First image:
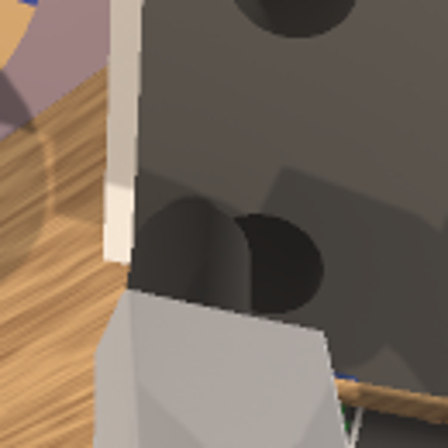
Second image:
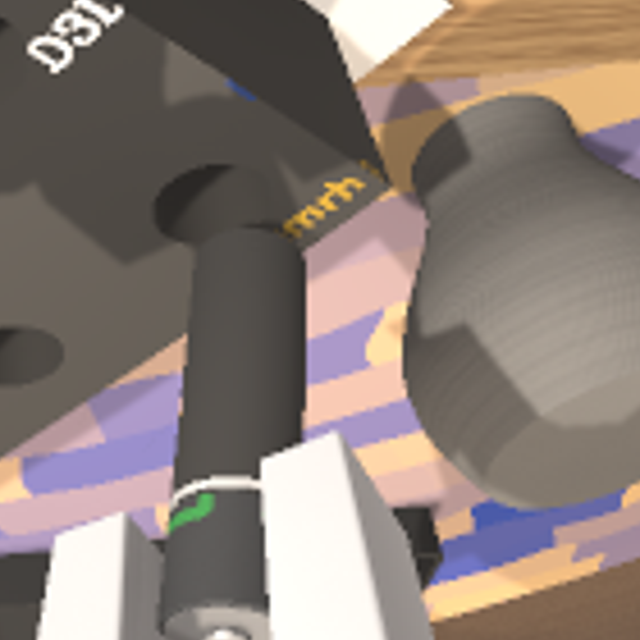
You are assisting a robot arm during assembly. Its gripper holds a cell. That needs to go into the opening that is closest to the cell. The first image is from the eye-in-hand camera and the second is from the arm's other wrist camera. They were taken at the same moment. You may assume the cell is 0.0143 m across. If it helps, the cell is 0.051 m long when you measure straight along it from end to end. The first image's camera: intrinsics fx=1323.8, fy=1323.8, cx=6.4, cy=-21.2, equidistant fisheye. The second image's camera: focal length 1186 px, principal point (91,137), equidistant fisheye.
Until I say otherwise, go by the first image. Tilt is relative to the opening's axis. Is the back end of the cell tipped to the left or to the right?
right
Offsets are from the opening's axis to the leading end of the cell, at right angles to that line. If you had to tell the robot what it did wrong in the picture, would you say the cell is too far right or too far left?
I'd say it's too far left.
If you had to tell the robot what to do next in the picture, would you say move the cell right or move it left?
I'd say move it right.
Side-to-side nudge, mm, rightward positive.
8.9 mm
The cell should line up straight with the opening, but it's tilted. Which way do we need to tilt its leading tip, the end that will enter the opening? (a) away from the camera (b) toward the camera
b
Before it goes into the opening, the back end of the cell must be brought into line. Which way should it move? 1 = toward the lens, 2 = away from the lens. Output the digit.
2
